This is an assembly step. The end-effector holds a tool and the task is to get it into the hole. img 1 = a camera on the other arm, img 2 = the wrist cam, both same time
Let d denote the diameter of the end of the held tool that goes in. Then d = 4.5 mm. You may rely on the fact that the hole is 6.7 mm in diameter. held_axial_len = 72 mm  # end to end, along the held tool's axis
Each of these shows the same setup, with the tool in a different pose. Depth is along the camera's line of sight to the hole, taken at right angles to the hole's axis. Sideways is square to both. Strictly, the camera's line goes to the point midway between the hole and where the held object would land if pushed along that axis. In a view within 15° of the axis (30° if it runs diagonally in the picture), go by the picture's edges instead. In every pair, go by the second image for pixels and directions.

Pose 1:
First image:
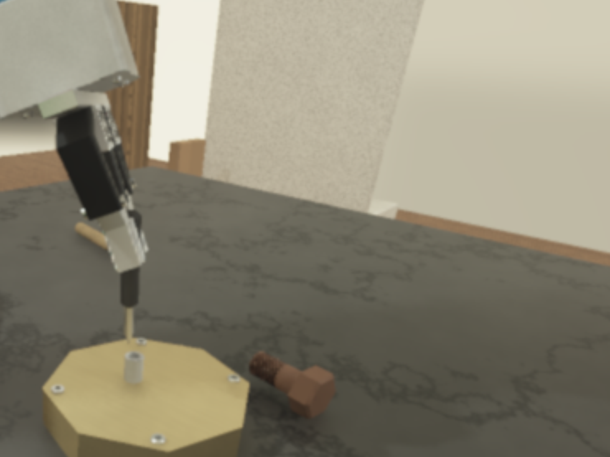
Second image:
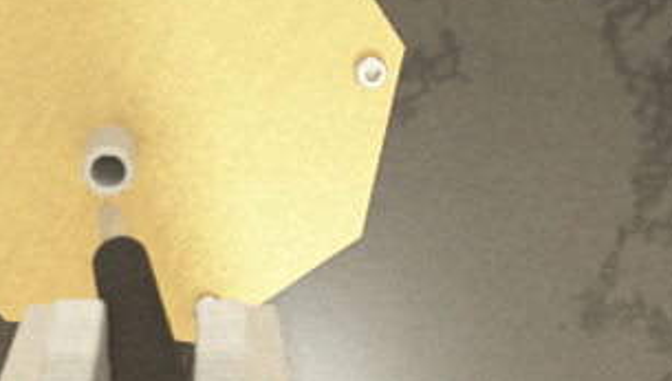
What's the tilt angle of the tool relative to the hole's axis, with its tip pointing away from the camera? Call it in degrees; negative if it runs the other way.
0.0

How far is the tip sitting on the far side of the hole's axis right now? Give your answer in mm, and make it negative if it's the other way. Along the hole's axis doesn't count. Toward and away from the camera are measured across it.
4

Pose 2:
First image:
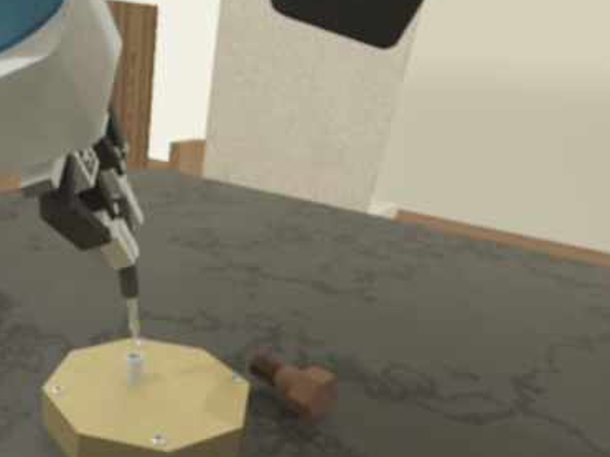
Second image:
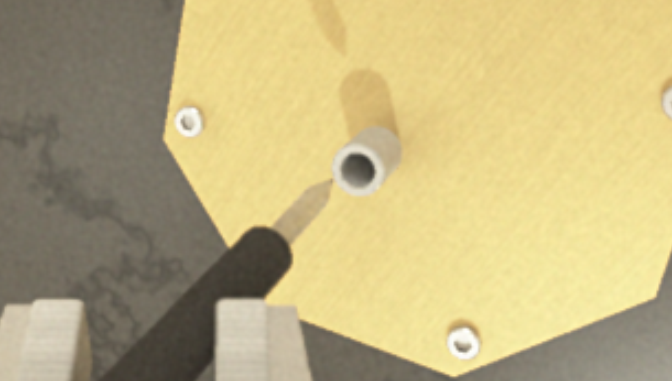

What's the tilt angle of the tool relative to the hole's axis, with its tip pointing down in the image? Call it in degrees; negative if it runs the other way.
-10.3

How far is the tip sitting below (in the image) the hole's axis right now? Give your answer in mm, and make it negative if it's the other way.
0

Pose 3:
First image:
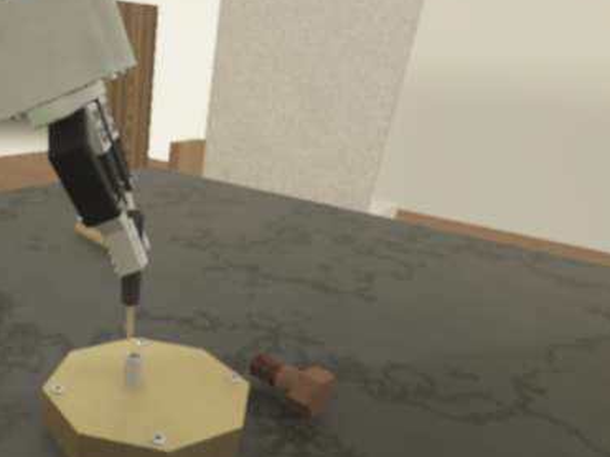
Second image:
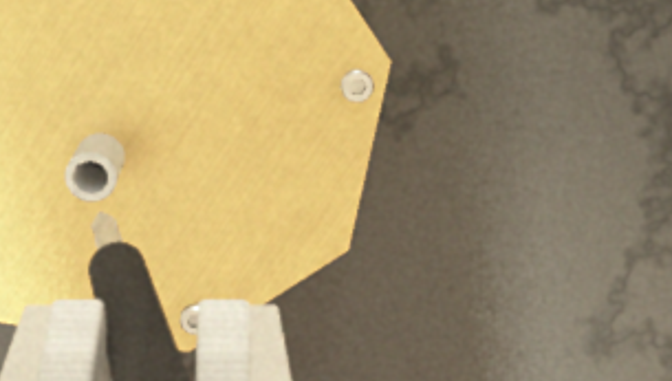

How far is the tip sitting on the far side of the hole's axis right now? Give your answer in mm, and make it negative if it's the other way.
2

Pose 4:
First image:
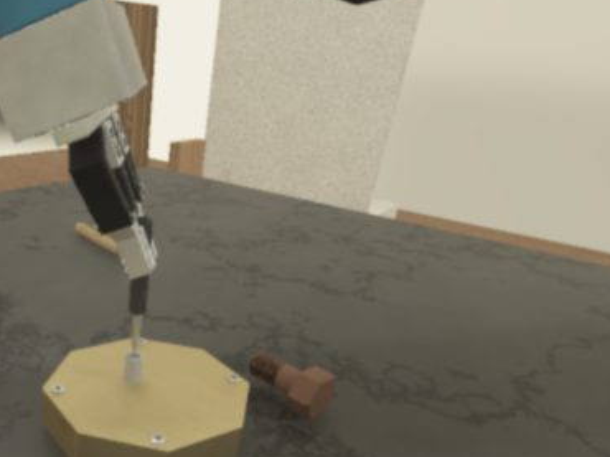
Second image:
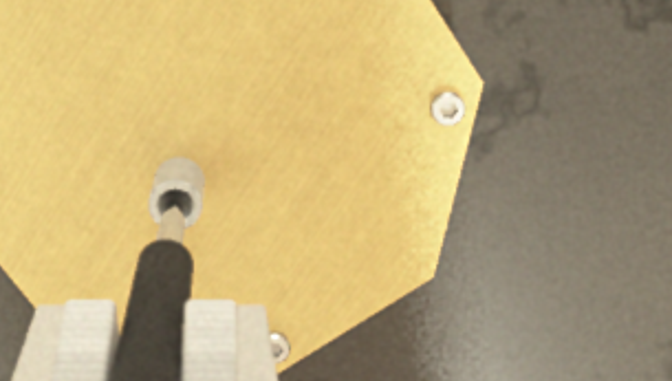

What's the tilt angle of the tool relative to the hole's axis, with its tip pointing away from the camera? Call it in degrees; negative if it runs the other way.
0.0

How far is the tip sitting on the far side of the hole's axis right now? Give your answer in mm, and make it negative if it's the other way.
0

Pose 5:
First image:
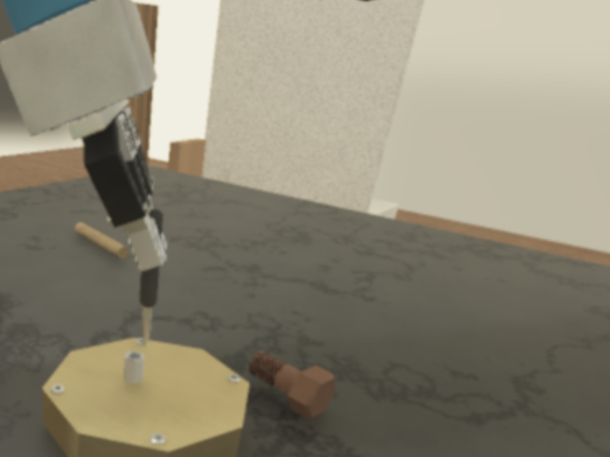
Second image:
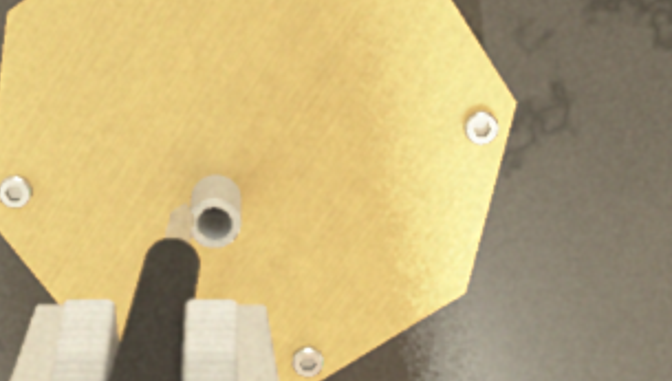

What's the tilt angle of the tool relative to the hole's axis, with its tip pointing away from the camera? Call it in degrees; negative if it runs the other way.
-0.8

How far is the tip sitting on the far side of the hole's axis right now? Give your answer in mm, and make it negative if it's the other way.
-4
